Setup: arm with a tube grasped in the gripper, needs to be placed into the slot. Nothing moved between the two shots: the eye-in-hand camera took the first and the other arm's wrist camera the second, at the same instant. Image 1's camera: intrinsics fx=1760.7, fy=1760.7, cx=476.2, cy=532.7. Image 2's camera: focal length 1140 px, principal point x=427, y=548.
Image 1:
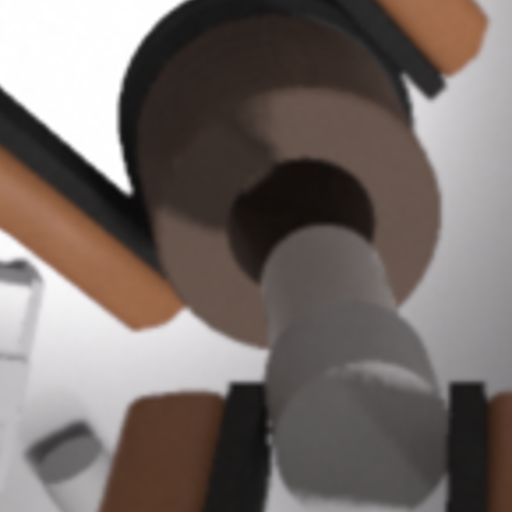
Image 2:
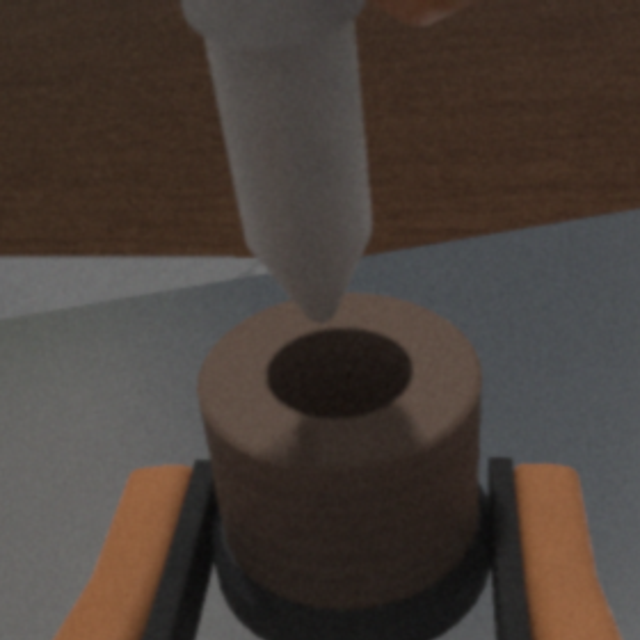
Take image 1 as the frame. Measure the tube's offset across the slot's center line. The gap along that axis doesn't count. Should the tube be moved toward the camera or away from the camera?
away from the camera

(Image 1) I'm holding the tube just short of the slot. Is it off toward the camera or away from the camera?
It's off toward the camera.

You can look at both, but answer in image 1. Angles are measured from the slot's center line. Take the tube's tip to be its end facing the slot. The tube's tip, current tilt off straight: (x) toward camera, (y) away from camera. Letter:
y

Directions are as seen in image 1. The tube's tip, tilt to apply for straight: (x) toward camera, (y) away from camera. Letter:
x

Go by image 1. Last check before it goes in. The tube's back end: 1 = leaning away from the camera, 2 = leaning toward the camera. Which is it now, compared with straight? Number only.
2

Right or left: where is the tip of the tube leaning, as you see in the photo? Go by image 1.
right

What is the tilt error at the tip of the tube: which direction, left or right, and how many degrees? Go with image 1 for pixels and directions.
Right, 2°

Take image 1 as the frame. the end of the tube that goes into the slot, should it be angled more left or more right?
left
